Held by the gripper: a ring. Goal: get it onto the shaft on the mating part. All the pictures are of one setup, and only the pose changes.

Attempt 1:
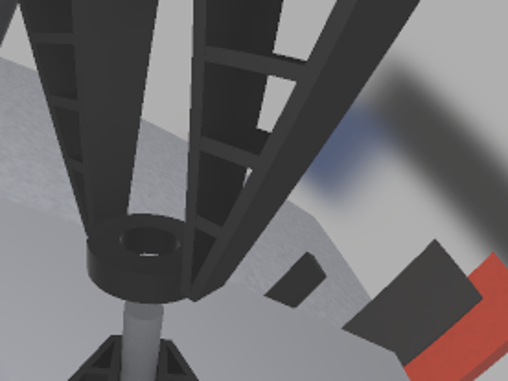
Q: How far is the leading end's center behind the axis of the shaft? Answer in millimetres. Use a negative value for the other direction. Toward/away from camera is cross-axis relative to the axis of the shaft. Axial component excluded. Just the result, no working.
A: 0.0
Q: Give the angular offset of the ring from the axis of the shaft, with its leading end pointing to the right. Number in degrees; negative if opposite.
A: 0
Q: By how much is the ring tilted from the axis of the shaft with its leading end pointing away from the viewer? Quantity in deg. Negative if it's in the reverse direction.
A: 0

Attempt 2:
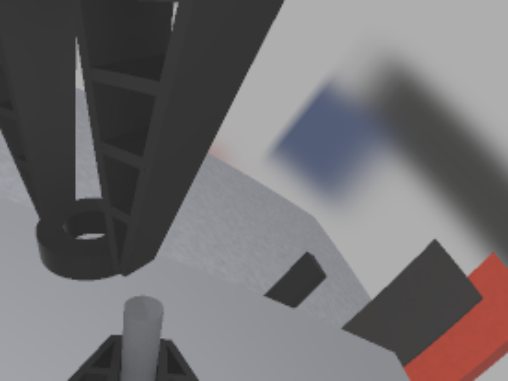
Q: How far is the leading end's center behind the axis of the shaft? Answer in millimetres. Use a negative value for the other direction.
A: 17.6
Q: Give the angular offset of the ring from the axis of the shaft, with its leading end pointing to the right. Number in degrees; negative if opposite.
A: 4
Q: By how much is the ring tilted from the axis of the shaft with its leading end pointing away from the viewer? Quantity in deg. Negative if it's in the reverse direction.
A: 6

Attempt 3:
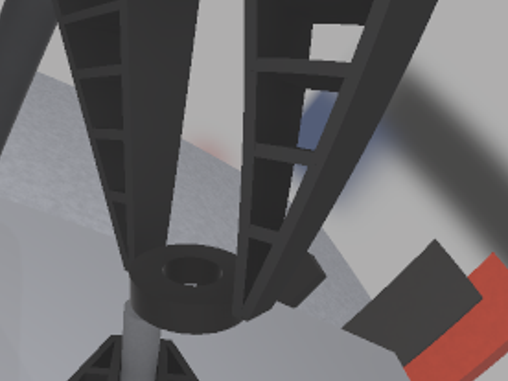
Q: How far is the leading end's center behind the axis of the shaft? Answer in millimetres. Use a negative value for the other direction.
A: -4.9
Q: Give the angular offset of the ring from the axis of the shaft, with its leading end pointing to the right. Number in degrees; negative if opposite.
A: 5
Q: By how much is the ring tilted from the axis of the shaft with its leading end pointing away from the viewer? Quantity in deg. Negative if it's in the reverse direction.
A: -4

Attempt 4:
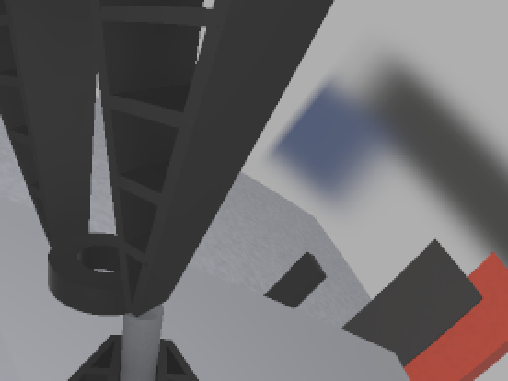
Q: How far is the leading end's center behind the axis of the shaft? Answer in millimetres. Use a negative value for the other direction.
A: 6.8
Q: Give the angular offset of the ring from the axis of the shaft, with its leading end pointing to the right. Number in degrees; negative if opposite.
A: -4
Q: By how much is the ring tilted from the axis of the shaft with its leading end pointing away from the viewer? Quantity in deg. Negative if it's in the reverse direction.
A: -2

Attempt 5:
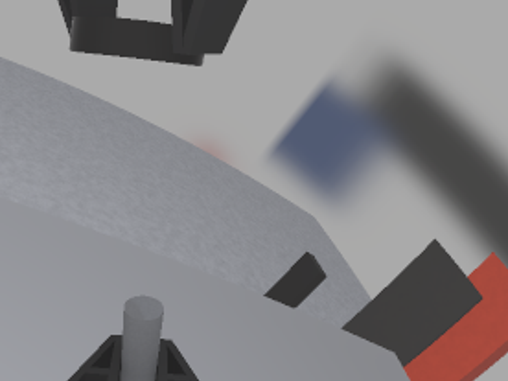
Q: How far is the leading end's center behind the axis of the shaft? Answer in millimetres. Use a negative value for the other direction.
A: 12.7
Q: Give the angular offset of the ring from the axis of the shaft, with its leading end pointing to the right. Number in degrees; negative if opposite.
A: -4
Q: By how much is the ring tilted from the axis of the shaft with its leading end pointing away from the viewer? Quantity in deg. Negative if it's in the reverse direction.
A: -3

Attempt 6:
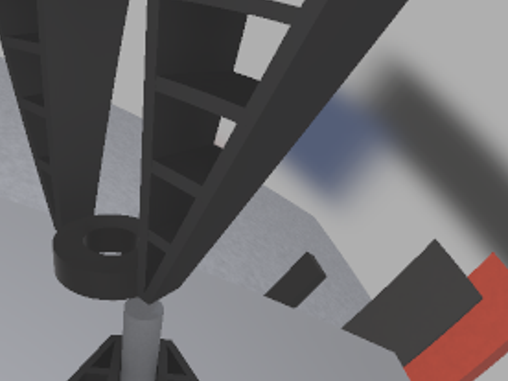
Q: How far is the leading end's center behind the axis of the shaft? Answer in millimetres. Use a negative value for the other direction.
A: 5.6
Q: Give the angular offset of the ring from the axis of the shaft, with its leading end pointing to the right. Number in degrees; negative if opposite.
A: 0
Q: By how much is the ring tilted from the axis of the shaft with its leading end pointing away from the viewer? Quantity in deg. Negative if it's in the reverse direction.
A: 1

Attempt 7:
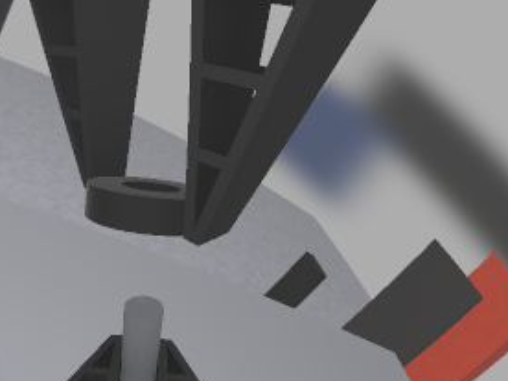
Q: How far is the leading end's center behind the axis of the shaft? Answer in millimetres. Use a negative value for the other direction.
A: 1.9
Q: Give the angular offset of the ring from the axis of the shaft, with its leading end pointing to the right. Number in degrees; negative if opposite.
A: -2
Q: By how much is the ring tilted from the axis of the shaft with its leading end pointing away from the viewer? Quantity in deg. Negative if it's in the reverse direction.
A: -13

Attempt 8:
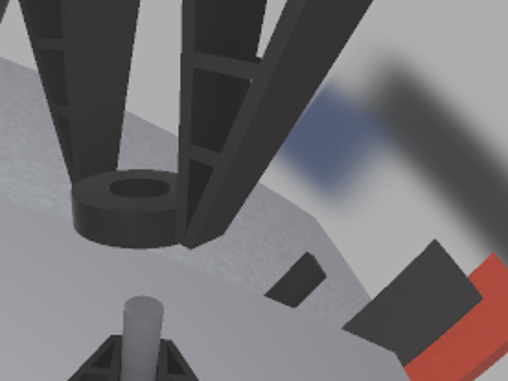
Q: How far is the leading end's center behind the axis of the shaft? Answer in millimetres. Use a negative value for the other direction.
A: -3.3
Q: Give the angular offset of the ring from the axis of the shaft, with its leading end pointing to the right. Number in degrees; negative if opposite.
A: 4
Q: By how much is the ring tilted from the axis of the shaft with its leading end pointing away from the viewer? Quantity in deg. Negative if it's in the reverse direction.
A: -4
